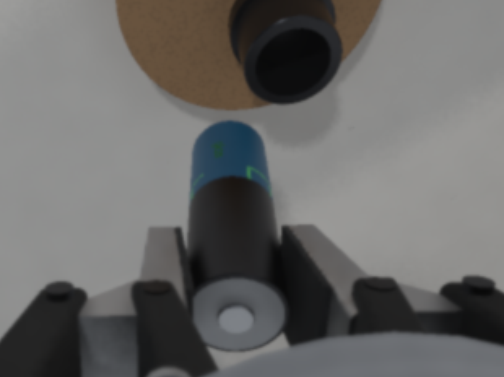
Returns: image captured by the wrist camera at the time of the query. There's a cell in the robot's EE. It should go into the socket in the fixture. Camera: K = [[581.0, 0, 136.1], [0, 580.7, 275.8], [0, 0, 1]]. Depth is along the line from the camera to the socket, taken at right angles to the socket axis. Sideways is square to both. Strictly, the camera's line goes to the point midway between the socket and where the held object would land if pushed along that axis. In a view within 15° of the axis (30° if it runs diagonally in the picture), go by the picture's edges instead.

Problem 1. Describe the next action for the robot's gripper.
Tilt the cell's back end 14° away from the camera, pivoting on its leading end. Shift the cell 23.6 mm right and 7.2 mm towards the camera. Then push it straight in.
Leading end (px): (228, 154)
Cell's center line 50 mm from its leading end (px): (232, 256)
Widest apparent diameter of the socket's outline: 80 px
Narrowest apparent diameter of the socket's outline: 63 px
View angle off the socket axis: 34°
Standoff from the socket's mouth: 23.1 mm
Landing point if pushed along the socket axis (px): (220, 107)
